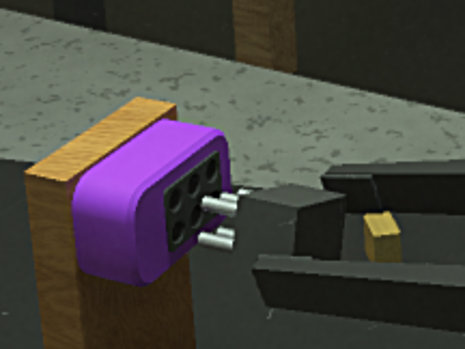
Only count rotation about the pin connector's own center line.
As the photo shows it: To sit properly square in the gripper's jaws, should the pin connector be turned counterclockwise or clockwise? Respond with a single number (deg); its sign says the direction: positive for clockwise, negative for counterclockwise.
-29
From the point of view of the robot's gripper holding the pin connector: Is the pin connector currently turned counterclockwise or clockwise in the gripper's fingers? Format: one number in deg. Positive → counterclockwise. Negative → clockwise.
-29
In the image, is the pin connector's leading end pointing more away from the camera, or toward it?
Away
